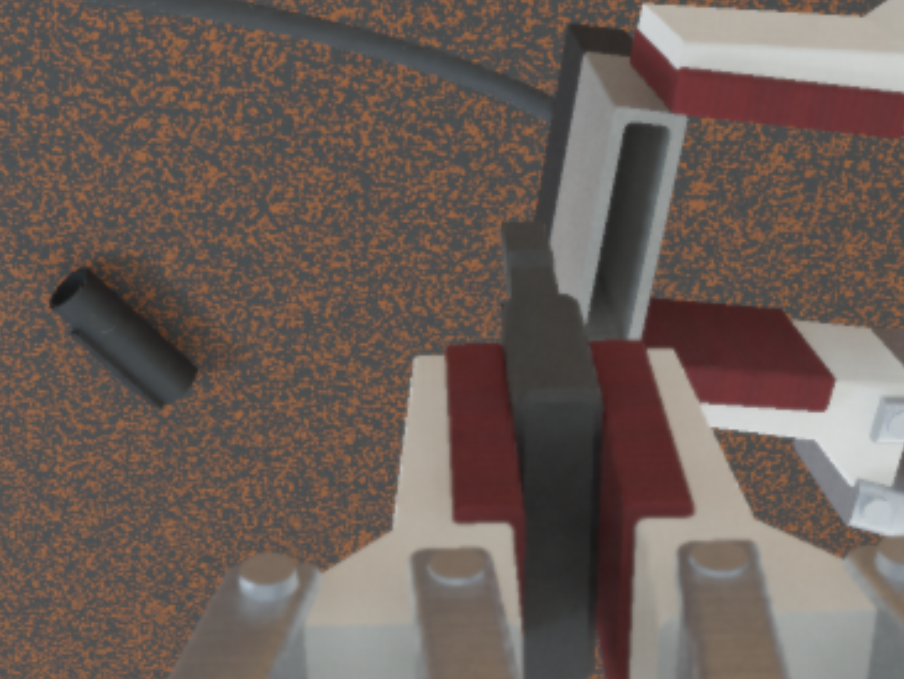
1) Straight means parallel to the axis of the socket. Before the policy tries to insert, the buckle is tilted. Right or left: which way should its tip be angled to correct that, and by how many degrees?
Left, 2 degrees
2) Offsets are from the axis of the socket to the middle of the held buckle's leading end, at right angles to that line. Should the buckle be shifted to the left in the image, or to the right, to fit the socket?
It should be shifted to the right.
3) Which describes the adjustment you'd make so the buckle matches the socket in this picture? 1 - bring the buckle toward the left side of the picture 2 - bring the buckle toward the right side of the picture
2
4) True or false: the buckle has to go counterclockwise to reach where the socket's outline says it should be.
False.
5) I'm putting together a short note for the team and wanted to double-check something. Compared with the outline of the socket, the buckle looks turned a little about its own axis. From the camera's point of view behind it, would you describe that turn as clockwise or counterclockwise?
Counterclockwise
